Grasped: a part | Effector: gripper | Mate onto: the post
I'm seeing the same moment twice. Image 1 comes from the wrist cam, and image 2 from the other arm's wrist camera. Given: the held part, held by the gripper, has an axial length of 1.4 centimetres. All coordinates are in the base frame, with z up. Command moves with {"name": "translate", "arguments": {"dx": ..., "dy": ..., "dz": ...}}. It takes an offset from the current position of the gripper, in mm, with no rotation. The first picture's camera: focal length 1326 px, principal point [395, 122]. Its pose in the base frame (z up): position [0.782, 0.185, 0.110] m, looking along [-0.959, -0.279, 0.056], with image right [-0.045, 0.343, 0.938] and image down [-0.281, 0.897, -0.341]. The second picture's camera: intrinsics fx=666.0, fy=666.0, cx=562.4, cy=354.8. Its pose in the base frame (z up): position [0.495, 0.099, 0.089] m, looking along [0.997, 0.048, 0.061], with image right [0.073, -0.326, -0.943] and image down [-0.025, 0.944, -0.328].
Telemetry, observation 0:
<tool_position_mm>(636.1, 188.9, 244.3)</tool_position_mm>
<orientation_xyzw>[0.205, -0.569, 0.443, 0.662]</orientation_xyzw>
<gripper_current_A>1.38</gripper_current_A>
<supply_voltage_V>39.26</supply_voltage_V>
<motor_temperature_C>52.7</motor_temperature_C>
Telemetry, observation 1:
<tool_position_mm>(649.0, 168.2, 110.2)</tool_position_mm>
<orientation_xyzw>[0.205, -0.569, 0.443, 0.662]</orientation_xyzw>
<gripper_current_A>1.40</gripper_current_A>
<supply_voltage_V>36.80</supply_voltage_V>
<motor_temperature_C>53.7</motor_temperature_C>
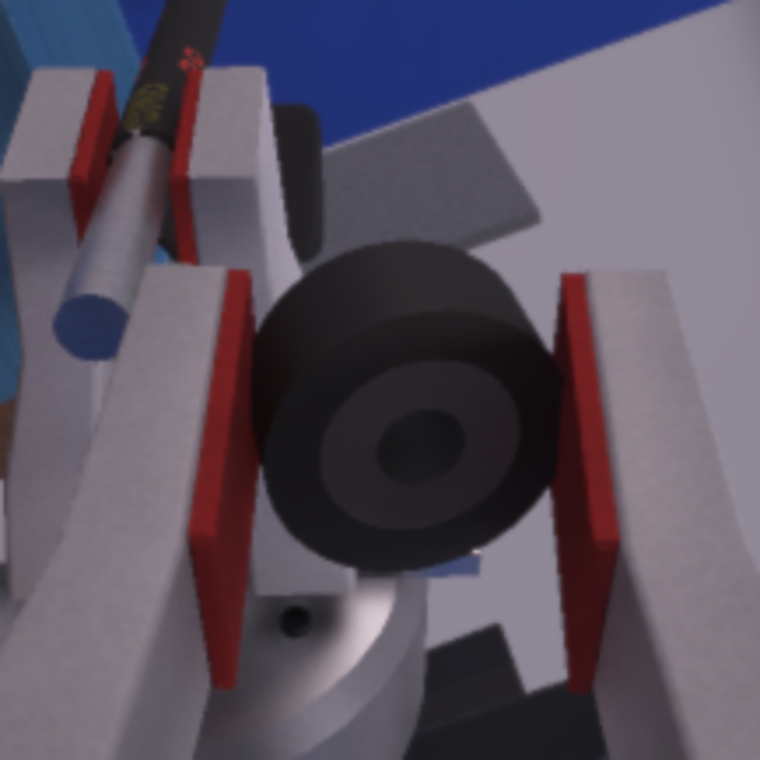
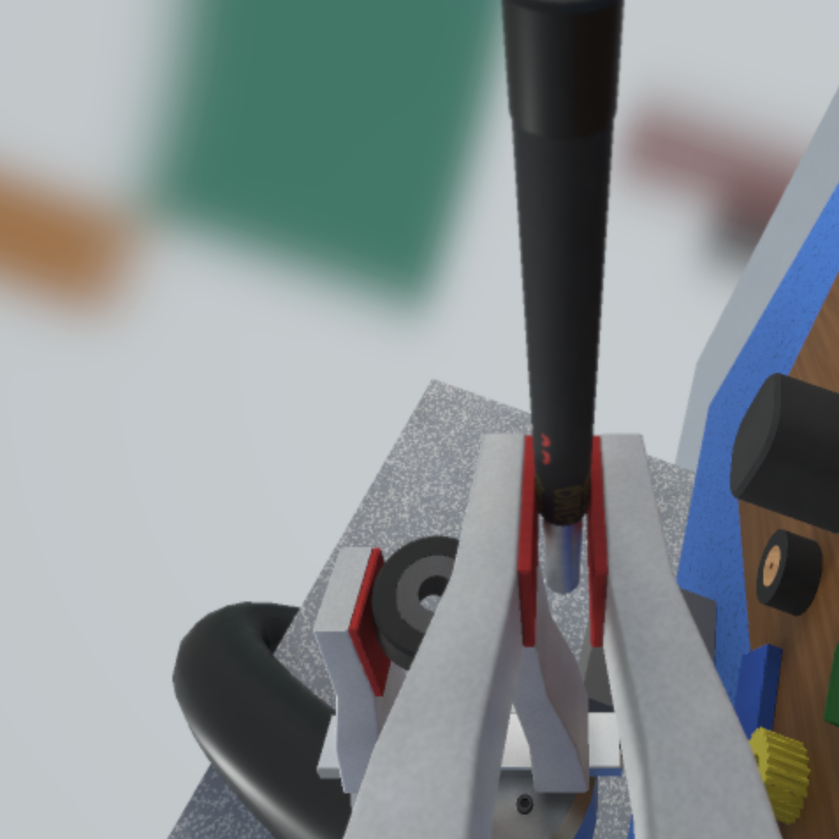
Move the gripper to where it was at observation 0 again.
{"name": "translate", "arguments": {"dx": -12.9, "dy": 20.7, "dz": 134.1}}

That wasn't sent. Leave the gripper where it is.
{"name": "translate", "arguments": {"dx": 0.0, "dy": 0.0, "dz": 0.0}}

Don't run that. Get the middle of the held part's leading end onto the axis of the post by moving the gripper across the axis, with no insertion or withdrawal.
{"name": "translate", "arguments": {"dx": 3.9, "dy": -11.5, "dz": -27.2}}
